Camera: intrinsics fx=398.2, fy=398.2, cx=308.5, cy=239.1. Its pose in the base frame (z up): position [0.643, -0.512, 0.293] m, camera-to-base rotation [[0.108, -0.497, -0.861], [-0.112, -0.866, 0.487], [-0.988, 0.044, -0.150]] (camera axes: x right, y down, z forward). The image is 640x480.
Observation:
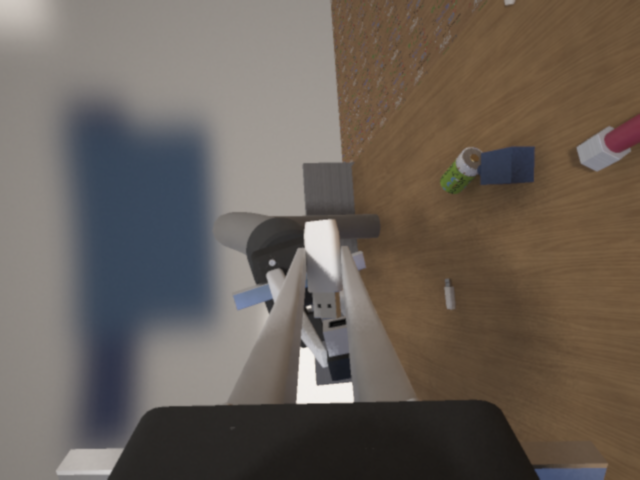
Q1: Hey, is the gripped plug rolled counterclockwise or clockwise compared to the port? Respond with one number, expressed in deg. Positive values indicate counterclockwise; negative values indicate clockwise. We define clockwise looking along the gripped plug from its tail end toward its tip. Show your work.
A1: Across its tip, its midline runs from (316, 317) to (339, 317)
Matched to the port, that would run from (314, 318) to (340, 316)
So it's rolled about 27° clockwise
Answer: -27
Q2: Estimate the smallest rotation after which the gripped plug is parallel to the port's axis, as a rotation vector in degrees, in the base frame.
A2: [11, -5, -13]
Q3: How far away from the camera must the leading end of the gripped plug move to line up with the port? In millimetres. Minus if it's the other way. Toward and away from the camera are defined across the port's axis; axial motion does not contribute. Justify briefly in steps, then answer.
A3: Tip at (327, 317), port at (343, 322)
Gap along the axis ≈ 6.5 mm
Pushed straight in, it lands at (331, 330)
Its miss has a component of 4.9 px towards the camera
Scale that way ≈ 0.97 px/mm
Offset = 4.9 / 0.97 = 5.1 mm
Answer: 5.1
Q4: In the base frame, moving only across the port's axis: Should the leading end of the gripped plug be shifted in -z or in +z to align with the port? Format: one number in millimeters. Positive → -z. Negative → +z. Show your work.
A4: Move right ≈ 6.5 mm, along [0.24, 0.10, -0.97]
Move away from the camera ≈ 5.0 mm, along [-0.73, 0.68, -0.11]
z: 6.5 × -0.97 + 5.0 × -0.11 = -6.9 mm
Answer: 6.9
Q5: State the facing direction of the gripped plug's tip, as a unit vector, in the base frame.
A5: [-0.47, -0.88, -0.03]
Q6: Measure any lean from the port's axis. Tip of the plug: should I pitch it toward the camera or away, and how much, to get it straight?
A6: Away, 15°
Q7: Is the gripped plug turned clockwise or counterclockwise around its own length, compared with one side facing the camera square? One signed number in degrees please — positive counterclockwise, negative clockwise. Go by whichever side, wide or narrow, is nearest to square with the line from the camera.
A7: -30
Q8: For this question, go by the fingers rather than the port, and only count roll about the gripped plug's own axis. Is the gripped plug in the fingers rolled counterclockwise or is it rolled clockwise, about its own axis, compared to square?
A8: clockwise
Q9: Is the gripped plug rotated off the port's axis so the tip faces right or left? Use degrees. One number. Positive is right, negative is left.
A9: -10
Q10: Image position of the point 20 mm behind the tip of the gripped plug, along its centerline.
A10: (324, 273)
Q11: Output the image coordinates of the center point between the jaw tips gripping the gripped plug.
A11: (323, 256)
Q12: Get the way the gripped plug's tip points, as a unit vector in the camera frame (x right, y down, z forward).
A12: [0.08, 1.00, -0.02]
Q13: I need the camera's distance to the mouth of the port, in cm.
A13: 19.3 cm
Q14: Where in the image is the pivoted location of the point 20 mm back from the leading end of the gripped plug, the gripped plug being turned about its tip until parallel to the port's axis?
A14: (317, 277)
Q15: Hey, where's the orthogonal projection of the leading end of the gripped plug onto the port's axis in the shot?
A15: (340, 309)
